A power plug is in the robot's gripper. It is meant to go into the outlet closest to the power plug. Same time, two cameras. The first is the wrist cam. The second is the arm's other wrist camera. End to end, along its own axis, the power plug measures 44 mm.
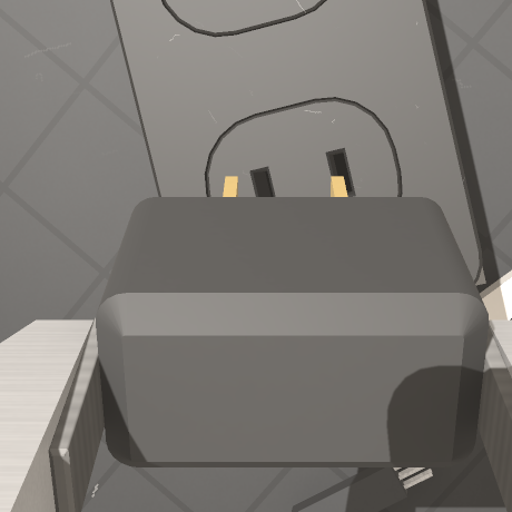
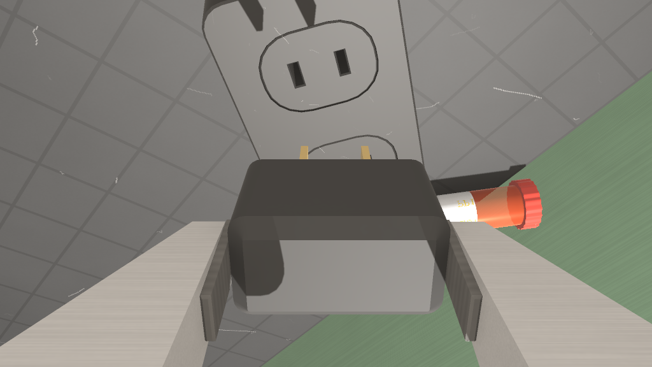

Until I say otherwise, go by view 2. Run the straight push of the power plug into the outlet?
Not yet. Tilt the power plug's back end 3 degrees to the right and 20 degrees away from the viewer, pivoting on its tip. Roll it 15 degrees anticlockwise, as seen from its back end. Move the power plug 1.2 mm away from the viewer. Then guide it straight in.
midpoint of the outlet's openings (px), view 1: [302, 183]
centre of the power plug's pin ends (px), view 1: [284, 199]
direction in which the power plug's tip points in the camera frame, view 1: [0.00, -0.42, 0.91]
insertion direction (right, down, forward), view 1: [0.11, -0.10, 0.99]
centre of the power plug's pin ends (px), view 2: [334, 159]
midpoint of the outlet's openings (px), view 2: [319, 69]
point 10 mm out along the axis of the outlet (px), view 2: [323, 90]
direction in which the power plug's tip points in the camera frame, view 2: [0.00, -0.42, 0.91]
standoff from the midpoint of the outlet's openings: 37.9 mm
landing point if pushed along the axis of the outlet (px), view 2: [317, 65]
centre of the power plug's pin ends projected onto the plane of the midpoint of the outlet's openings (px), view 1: [305, 190]
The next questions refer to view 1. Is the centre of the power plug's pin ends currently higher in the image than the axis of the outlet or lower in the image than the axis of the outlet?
lower
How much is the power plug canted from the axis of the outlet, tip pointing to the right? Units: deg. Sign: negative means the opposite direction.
-6
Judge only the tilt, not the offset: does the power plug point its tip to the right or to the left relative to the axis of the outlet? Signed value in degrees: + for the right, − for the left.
-6
